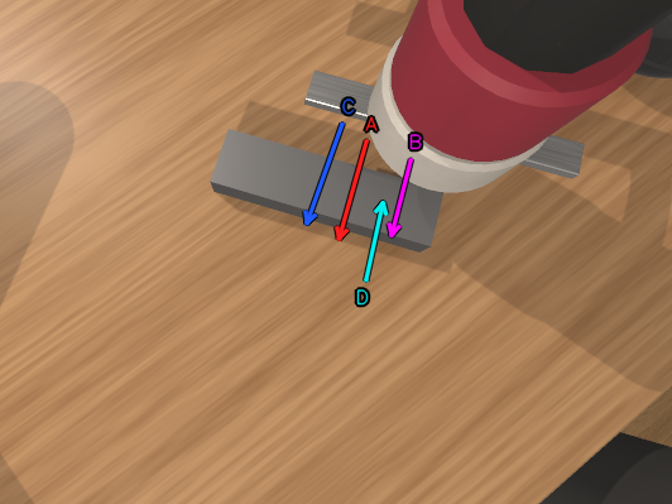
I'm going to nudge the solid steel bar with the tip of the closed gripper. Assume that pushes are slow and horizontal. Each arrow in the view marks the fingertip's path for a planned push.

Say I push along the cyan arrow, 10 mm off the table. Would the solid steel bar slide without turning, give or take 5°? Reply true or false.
false
